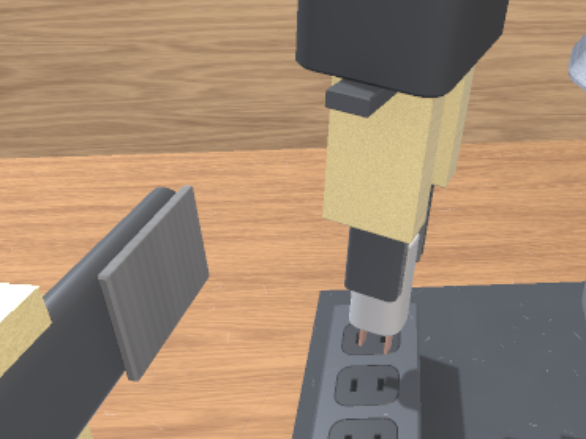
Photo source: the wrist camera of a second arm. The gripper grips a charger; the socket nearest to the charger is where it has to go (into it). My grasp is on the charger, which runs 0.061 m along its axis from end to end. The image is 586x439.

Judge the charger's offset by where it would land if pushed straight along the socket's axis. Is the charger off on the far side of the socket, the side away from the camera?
Yes
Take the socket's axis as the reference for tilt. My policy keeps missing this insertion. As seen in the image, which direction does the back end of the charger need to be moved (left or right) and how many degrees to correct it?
Left, 9.0 degrees
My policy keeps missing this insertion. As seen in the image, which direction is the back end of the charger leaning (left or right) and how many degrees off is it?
Right, 9.0 degrees
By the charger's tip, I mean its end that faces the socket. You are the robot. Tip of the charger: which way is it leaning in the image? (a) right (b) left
b
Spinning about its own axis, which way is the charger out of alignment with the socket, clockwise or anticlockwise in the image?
It's out clockwise.
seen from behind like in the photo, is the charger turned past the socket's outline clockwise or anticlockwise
clockwise
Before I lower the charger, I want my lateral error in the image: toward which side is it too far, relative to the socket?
The right.
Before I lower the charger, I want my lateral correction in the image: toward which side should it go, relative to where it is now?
The left.
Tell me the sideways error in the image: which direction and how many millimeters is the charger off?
Right, 4.7 mm
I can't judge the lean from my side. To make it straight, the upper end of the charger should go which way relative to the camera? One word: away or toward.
toward
